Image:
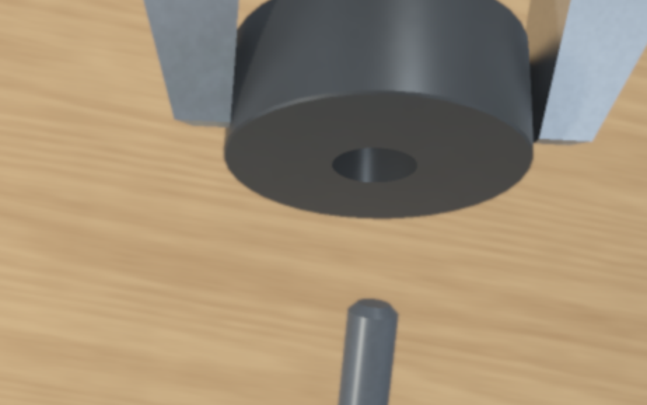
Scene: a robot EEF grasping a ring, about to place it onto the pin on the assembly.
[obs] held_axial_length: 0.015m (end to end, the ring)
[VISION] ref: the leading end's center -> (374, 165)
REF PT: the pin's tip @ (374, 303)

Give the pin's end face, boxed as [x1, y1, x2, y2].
[357, 298, 390, 308]
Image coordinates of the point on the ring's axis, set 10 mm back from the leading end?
(375, 93)
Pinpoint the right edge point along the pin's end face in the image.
(390, 305)
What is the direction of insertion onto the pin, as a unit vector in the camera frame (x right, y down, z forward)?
[-0.07, 0.98, 0.20]
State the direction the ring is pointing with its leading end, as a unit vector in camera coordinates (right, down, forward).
[-0.07, 0.94, -0.34]
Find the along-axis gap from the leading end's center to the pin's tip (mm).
15.8
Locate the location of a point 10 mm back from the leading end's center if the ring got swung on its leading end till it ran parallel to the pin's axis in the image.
(383, 83)
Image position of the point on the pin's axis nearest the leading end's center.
(388, 173)
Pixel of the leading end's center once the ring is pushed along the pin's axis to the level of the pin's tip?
(361, 289)
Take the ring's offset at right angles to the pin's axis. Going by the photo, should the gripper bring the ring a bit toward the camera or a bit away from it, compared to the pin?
A bit toward the camera, 5.6 mm.
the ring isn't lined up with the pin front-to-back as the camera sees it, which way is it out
back, away from the camera
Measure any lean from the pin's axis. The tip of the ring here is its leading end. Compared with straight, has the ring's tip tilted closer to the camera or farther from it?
Closer to the camera.
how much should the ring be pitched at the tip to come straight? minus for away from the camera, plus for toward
-31.5°
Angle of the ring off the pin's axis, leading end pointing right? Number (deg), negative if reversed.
4.6
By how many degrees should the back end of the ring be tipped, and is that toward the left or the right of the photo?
4.6°, toward the right.
